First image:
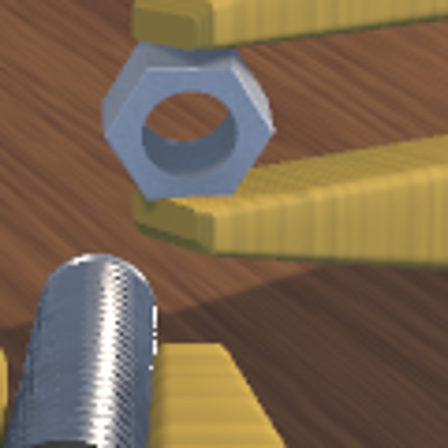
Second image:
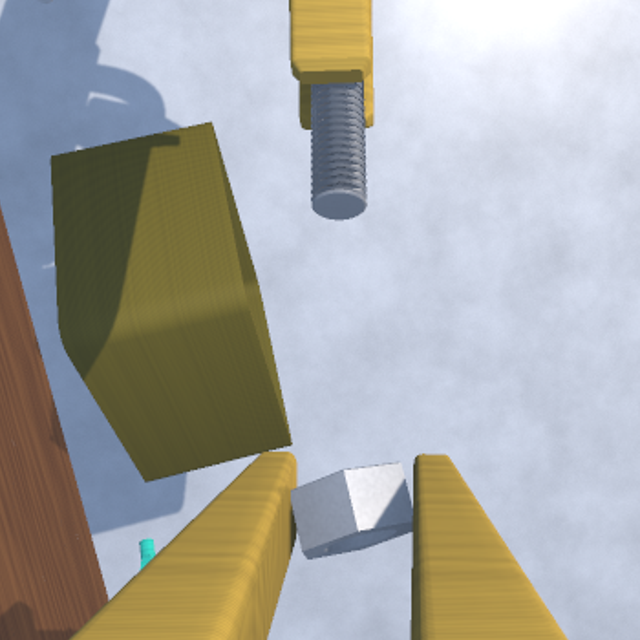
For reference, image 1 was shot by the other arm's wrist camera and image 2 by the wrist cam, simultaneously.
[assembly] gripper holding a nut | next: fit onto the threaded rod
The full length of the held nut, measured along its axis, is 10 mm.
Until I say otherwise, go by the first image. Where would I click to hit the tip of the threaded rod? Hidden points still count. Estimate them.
(97, 308)

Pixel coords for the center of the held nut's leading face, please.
(189, 134)

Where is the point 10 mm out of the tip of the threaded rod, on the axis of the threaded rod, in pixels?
(102, 274)

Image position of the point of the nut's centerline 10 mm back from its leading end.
(184, 100)

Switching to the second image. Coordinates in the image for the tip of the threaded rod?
(339, 206)

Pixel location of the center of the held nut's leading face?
(346, 482)

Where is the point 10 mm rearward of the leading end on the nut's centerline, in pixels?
(360, 539)

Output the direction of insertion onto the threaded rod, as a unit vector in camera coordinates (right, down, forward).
[-0.04, -0.89, 0.46]

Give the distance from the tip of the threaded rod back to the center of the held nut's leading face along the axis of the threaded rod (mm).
61.0

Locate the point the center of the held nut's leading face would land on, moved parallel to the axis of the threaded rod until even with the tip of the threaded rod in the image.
(342, 183)

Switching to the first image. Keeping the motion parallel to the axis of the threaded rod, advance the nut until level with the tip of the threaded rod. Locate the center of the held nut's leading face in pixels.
(186, 296)

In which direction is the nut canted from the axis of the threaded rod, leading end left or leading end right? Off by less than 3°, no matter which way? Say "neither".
right

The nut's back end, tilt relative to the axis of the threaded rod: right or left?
left

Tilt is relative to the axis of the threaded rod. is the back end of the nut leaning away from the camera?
no

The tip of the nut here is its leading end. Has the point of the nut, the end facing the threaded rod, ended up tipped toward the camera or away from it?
Away from it

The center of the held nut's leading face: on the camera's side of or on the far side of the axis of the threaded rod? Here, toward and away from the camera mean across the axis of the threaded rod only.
camera's side

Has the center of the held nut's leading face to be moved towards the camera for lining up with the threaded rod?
no

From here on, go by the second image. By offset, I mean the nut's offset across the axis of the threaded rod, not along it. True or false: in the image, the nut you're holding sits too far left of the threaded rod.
False

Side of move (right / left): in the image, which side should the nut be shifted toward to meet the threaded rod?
Left
